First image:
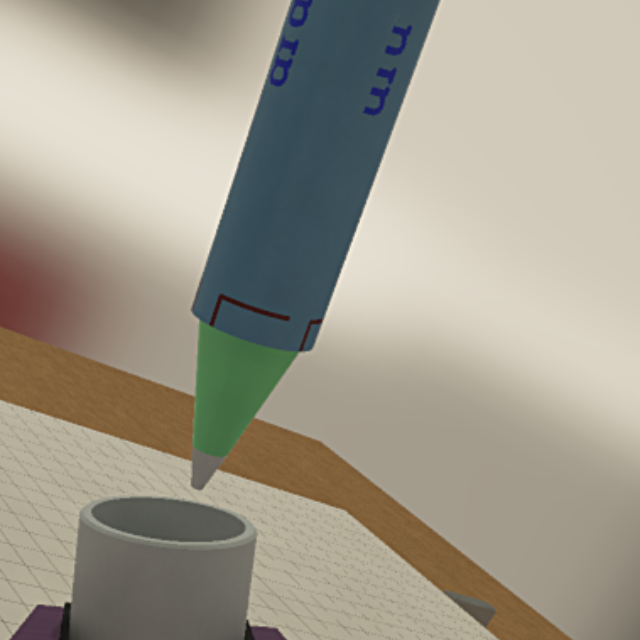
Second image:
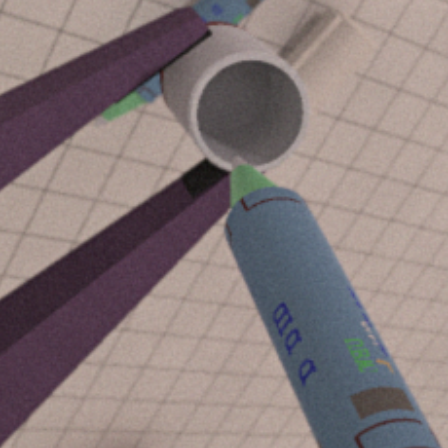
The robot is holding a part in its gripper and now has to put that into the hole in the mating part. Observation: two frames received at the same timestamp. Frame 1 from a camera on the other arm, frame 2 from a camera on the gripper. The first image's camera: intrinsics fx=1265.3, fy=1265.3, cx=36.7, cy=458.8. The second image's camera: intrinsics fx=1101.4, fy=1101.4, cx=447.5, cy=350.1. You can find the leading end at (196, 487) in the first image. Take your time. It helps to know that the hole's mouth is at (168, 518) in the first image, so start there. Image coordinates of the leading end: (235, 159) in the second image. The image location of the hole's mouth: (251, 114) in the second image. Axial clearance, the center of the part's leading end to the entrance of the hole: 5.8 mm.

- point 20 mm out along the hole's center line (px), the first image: (186, 352)
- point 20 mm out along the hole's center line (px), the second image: (284, 149)

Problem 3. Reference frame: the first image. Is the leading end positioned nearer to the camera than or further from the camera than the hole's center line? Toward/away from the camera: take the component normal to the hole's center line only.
nearer

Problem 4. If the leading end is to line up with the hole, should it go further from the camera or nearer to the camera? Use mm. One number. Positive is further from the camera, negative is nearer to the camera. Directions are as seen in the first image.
7

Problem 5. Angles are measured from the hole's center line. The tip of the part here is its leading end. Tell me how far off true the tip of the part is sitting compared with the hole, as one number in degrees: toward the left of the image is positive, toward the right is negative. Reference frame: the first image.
11.6°

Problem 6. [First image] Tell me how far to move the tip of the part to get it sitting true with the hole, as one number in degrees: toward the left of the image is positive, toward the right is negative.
-11.6°
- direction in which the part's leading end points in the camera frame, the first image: [-0.26, 0.90, 0.35]
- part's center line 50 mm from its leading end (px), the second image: (330, 349)

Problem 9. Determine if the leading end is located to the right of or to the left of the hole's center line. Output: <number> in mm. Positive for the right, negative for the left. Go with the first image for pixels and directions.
3

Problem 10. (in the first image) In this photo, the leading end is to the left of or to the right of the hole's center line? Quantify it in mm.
right, 3 mm

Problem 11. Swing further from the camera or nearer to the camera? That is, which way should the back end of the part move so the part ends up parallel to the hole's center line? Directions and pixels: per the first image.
further

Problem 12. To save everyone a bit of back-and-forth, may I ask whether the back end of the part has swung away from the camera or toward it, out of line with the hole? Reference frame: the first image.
Toward
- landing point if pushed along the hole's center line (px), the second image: (227, 149)
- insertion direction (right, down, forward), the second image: [-0.40, -0.44, 0.80]
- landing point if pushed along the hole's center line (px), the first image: (191, 536)

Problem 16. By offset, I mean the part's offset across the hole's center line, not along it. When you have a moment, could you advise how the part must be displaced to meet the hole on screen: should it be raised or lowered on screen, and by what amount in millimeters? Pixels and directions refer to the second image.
Raised, 6 mm
